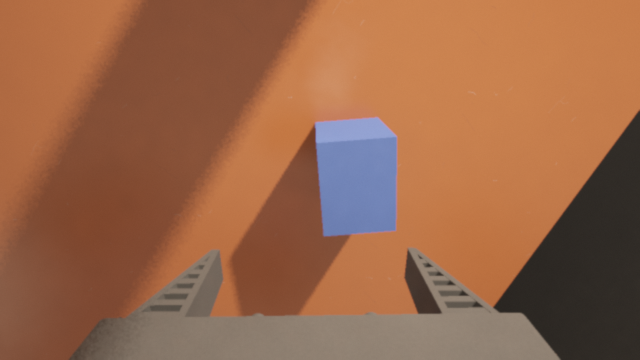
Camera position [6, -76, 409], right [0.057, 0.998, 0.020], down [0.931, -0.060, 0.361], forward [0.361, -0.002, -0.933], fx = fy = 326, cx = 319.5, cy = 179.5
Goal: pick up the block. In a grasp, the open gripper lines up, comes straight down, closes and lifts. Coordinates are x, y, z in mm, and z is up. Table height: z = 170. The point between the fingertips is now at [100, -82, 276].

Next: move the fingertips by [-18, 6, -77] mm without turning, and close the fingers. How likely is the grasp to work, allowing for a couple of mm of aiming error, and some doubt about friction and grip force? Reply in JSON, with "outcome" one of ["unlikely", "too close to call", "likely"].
{"outcome": "too close to call"}
